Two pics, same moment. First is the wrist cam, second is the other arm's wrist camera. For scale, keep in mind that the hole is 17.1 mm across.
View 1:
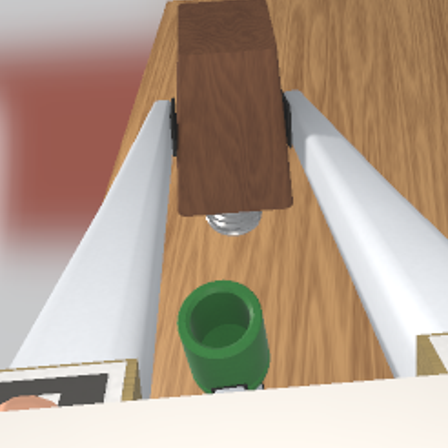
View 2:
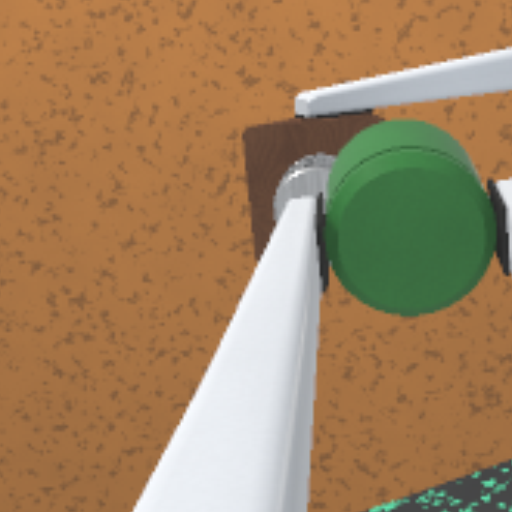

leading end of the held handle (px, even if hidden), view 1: (233, 214)
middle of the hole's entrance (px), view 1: (219, 316)
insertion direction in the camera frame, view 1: [0.15, 0.80, 0.58]
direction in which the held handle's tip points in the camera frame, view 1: [0.05, 0.80, 0.59]
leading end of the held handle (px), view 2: (315, 209)
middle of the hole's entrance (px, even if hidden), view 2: (402, 192)
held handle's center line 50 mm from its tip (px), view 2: (327, 166)
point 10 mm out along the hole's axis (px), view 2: (399, 176)
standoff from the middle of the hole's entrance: 0.0234 m
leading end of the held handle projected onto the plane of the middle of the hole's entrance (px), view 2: (312, 251)
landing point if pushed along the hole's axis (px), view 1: (244, 266)
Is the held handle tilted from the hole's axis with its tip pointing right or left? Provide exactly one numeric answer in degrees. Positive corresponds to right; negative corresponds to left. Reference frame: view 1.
-5
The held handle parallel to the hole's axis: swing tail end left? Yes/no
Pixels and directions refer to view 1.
yes
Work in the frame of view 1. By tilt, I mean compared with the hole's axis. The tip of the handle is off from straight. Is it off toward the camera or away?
away
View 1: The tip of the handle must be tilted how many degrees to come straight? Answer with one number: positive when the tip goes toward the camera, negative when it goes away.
+2°
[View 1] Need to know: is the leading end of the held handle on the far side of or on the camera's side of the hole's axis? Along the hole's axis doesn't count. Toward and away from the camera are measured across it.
far side
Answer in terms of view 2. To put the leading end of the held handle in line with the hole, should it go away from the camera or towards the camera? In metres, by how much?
towards, 0.0093 m
